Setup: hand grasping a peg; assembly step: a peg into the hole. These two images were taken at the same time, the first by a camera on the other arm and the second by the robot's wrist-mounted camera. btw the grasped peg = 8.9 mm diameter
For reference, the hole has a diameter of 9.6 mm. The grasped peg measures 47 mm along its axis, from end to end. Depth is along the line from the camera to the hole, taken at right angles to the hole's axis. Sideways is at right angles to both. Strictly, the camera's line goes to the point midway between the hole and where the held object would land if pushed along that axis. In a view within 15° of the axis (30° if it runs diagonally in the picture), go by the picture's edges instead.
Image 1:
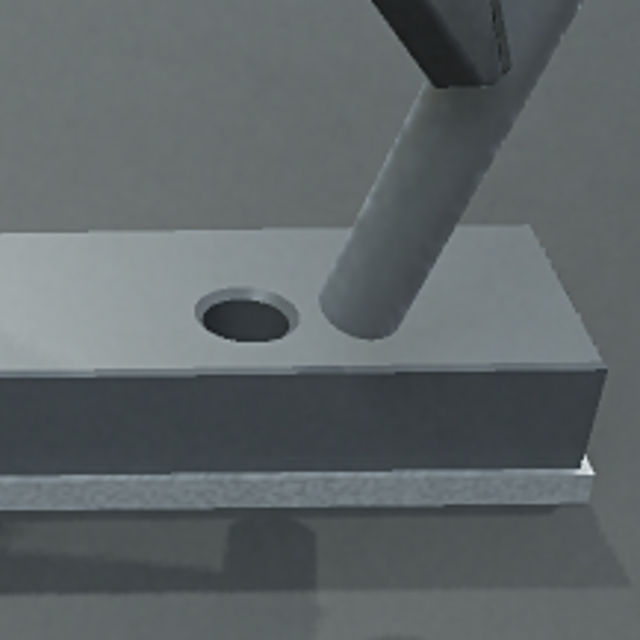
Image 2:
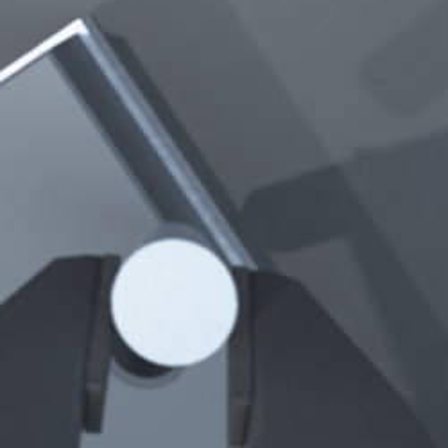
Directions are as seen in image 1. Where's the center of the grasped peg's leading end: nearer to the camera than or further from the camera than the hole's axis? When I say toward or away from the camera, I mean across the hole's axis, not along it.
Nearer
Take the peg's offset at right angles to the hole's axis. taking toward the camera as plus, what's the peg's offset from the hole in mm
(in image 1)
+9.6 mm
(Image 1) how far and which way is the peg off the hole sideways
11.7 mm right
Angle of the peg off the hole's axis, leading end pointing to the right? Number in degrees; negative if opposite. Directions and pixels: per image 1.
-12
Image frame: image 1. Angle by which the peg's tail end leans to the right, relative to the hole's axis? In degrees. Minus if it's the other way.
12
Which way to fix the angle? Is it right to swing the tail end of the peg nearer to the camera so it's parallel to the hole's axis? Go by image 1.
No
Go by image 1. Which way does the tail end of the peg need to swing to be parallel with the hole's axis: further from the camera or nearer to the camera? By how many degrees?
Further, 15 degrees
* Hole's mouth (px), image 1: (246, 314)
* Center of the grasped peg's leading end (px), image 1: (360, 306)
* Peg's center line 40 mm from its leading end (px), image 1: (519, 9)
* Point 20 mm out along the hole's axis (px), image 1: (269, 152)
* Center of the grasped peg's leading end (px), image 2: (173, 262)
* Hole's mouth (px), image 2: (143, 345)
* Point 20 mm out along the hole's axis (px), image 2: (106, 422)
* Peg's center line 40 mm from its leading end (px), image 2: (173, 294)
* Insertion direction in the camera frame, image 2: [0.26, -0.20, 0.95]
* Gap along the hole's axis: 0.85 cm
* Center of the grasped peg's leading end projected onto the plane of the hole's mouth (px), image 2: (185, 238)
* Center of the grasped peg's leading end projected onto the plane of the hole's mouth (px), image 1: (348, 374)
